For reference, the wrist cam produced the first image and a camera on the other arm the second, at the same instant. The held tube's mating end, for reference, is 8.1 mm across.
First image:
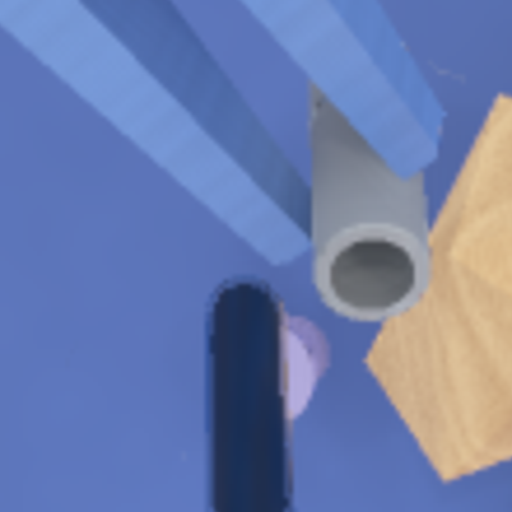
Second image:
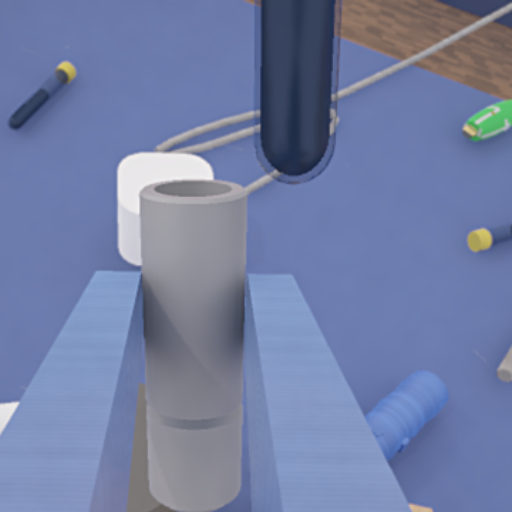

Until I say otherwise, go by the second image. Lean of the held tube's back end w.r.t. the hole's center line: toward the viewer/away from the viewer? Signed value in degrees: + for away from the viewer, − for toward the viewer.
1

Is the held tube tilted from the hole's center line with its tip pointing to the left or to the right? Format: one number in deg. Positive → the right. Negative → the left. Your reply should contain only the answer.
1

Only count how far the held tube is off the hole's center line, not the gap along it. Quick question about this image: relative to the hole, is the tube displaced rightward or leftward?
It's displaced rightward.

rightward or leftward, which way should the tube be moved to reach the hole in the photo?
leftward

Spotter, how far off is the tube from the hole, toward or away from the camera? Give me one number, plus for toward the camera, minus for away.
+7.7 mm
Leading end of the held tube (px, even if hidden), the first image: (244, 292)
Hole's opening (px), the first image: (372, 275)
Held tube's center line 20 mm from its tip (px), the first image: (248, 420)
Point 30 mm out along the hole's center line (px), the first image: (384, 471)
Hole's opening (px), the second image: (193, 188)
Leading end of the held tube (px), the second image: (293, 183)
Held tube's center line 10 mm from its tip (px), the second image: (296, 78)
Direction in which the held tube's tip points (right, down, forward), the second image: [0.02, 0.92, 0.39]
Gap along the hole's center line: 2.2 mm
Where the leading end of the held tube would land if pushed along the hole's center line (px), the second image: (292, 204)
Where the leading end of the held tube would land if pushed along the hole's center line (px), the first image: (245, 279)
